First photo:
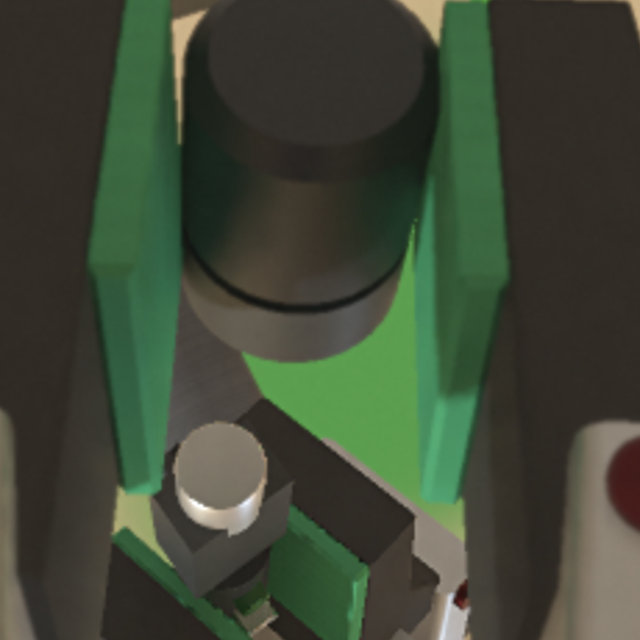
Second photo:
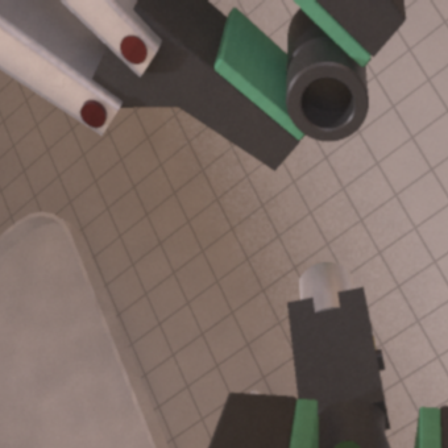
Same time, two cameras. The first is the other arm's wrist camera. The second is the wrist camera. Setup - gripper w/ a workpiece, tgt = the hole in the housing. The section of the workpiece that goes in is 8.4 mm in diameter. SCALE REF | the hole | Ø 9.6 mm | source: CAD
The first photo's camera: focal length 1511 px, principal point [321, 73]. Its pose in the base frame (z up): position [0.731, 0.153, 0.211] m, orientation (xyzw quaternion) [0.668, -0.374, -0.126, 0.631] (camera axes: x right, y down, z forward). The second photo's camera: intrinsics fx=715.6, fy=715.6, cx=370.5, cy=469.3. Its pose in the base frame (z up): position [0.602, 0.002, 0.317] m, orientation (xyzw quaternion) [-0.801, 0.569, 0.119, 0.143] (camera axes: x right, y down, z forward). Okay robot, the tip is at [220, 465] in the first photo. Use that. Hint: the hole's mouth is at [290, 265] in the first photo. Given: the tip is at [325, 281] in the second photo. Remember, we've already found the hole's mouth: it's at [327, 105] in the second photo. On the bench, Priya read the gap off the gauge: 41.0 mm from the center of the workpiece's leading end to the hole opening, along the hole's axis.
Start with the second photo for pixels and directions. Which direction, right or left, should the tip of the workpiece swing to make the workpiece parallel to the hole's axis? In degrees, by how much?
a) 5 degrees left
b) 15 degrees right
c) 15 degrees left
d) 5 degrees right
d
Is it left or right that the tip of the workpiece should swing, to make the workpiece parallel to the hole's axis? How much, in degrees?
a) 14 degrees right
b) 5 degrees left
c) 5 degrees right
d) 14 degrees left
c
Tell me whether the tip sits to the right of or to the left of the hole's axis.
left
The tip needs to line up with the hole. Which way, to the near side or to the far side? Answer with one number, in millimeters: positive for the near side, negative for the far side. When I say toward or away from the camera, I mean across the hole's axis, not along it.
4.2
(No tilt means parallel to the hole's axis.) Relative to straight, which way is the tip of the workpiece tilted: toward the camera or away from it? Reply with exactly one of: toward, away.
toward
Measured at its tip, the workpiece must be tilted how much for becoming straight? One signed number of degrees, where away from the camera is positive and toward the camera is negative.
+3°
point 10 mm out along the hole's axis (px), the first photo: [282, 331]
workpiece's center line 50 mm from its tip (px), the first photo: [222, 584]
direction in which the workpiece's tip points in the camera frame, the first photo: [0.05, -0.51, -0.86]
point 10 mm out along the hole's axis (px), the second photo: [328, 137]
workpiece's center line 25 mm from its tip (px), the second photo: [345, 413]
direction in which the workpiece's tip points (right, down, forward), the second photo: [-0.14, -0.87, 0.48]
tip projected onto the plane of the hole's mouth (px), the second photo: [321, 126]
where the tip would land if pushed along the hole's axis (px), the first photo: [234, 239]
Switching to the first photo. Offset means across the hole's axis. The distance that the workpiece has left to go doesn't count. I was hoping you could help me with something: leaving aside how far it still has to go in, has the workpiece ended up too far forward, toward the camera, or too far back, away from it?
back
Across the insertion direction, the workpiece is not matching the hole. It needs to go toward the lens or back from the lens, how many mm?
Toward the lens, 1.7 mm.
